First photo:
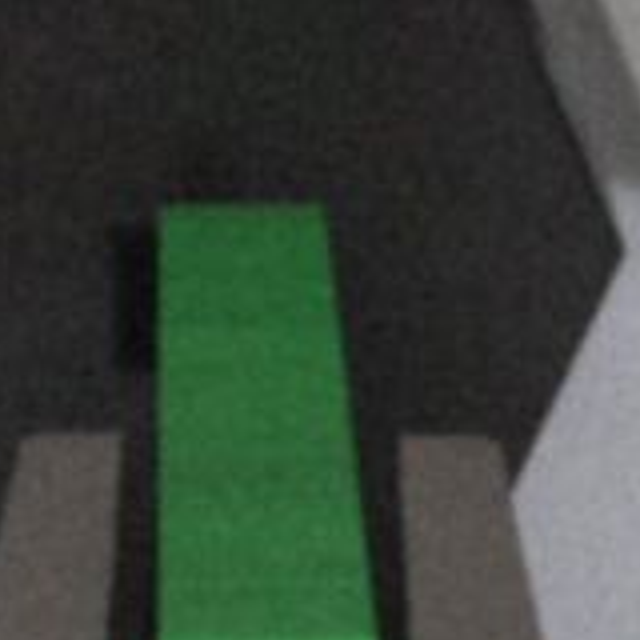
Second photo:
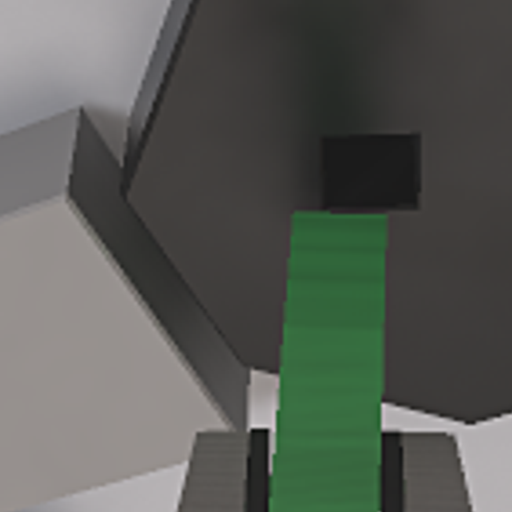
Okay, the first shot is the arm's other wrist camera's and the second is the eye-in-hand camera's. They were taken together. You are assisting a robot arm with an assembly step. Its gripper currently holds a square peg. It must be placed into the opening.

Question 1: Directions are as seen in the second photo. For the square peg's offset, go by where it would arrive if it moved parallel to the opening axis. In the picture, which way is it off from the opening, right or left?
left
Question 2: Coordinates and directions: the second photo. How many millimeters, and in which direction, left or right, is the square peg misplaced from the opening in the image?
4.0 mm, left
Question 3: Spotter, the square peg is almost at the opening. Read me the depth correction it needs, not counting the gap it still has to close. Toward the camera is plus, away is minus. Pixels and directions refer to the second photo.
+5.0 mm
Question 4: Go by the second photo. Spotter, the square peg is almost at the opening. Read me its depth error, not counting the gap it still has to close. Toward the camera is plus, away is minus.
-5.0 mm
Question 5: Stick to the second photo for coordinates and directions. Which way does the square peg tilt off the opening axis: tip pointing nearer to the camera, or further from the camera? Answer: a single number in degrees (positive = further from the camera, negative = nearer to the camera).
0.8
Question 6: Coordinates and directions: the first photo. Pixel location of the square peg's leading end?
(241, 280)
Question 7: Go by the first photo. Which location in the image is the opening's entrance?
(190, 301)
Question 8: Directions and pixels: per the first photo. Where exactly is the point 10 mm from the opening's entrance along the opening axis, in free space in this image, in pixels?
(185, 360)
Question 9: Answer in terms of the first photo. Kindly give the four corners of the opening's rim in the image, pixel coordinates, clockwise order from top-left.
(108, 231), (267, 227), (271, 371), (116, 374)
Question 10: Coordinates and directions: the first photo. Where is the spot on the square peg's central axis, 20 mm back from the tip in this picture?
(248, 409)
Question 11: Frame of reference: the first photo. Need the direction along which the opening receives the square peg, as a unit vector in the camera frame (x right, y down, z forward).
[0.04, -0.43, 0.90]
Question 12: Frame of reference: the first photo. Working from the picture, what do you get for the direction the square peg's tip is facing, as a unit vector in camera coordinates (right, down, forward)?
[0.00, -0.44, 0.90]
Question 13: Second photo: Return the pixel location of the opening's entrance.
(370, 174)
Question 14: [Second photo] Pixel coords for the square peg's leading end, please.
(339, 248)
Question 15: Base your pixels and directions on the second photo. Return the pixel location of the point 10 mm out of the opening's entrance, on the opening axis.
(371, 228)
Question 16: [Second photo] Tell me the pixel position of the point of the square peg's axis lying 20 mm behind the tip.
(333, 365)
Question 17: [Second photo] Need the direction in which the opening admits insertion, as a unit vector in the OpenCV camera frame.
[0.02, -0.74, 0.67]
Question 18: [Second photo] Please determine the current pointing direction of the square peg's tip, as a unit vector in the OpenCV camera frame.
[0.06, -0.74, 0.68]
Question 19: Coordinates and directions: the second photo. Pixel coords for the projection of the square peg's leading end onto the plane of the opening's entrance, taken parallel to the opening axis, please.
(339, 205)
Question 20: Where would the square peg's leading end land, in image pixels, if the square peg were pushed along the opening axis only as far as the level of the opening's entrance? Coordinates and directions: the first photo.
(243, 237)
